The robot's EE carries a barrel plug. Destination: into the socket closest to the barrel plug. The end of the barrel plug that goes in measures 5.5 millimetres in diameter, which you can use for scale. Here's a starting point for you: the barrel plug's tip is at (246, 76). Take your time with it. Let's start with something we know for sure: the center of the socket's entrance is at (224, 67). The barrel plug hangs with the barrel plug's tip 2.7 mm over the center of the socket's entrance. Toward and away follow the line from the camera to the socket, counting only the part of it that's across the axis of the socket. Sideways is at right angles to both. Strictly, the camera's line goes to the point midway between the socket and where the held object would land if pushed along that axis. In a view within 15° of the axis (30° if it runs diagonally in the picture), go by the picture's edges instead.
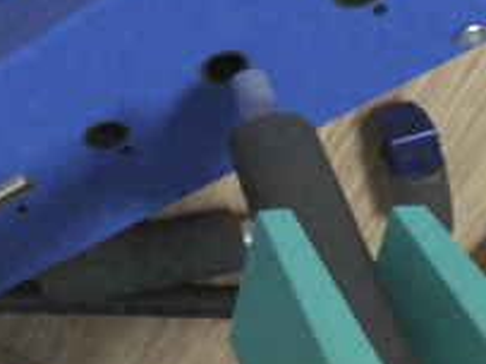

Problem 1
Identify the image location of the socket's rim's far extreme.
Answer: (229, 78)
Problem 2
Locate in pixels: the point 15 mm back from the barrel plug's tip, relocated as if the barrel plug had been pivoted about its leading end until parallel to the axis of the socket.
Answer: (284, 161)
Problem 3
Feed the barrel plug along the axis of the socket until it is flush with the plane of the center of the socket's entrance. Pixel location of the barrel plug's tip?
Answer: (239, 63)
